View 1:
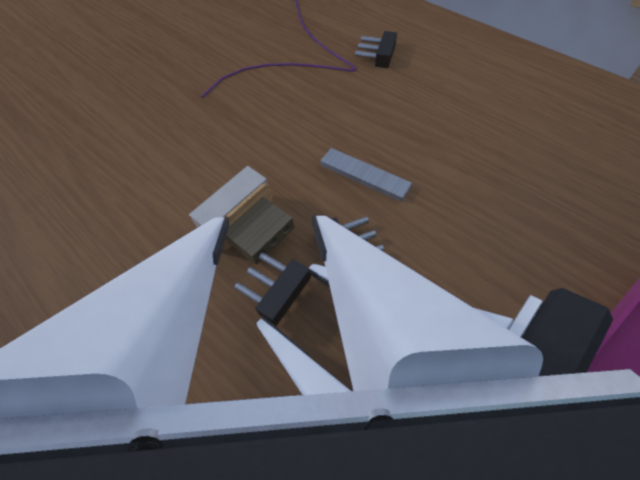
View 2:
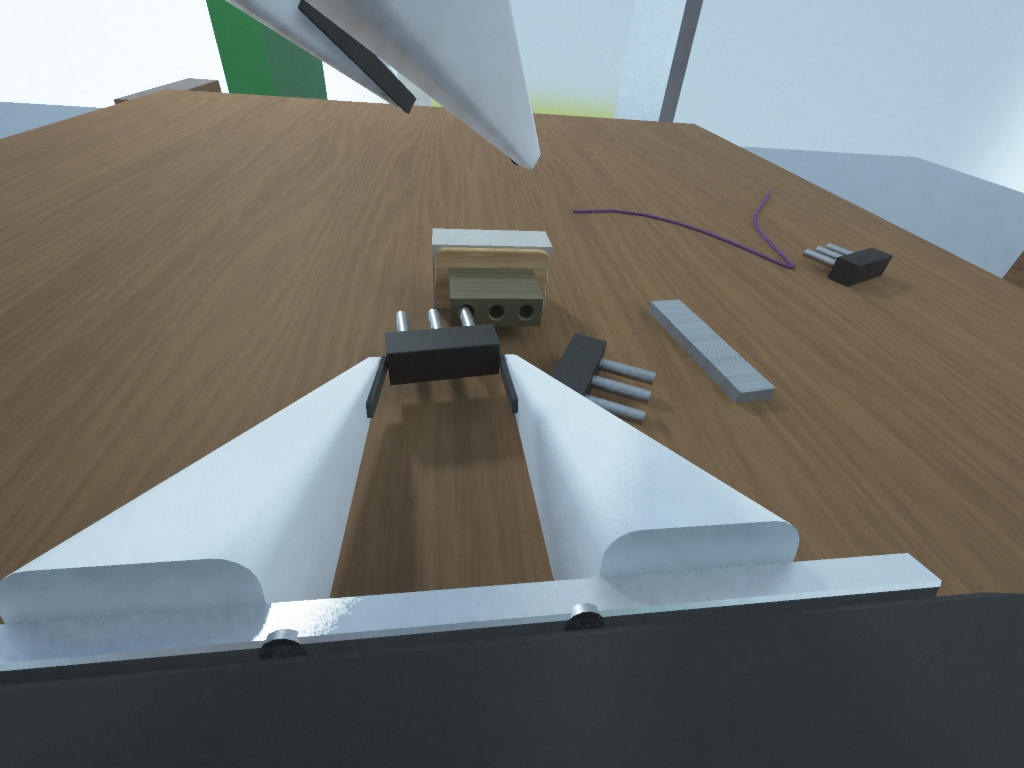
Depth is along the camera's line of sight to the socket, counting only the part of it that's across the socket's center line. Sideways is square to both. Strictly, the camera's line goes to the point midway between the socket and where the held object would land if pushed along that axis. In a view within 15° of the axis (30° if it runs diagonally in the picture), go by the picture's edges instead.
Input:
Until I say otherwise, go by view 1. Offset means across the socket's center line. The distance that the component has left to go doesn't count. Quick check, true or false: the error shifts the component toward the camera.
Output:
True
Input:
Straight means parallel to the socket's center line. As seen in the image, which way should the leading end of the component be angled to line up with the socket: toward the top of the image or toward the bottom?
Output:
top
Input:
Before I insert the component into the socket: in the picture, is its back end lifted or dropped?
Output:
Lifted
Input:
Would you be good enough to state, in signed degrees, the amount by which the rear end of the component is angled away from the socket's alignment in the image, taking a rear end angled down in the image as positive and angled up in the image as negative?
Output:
-7.2°
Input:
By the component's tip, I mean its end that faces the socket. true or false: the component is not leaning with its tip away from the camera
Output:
true
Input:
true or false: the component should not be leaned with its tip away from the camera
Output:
false
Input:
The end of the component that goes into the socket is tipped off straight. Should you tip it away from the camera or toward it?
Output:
away
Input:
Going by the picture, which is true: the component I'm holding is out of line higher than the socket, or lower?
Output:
lower
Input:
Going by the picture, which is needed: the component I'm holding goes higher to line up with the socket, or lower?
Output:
higher
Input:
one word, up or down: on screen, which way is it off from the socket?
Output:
down
